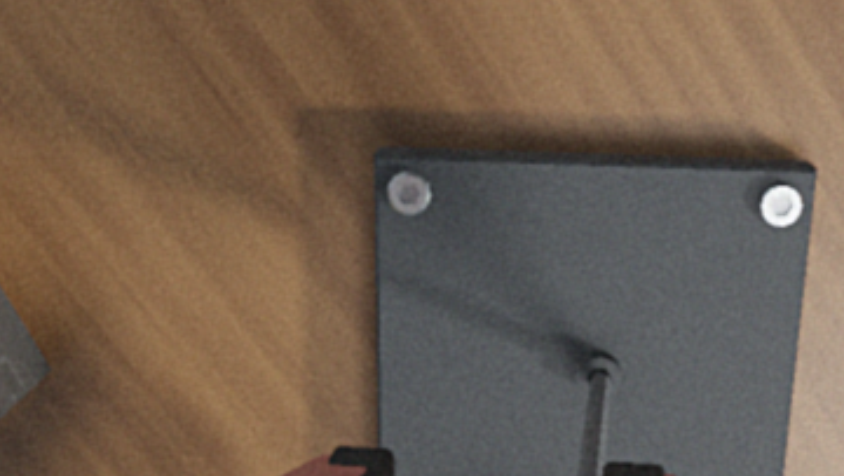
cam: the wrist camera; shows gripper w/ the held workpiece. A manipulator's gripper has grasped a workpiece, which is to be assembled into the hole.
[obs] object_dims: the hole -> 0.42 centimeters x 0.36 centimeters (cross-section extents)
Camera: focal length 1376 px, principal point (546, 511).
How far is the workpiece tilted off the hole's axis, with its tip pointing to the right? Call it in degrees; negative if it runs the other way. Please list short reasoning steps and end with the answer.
Tip at (601, 382)
30 mm back along its center line: (593, 447)
If it were straight, that would be at (611, 447)
The difference has a component of 17.9 px to the left
At about 7.17 px/mm, that's 17.9 / 7.17 = 2.5 mm
Its back end leans asin(2.5 / 30) = 5° that way, so its tip points to the right
=> +5
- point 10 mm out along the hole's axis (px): (602, 399)
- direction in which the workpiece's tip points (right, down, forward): [0.07, -0.39, 0.92]
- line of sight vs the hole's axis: 18°
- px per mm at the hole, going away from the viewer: 5.9
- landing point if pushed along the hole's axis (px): (600, 378)
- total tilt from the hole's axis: 5°
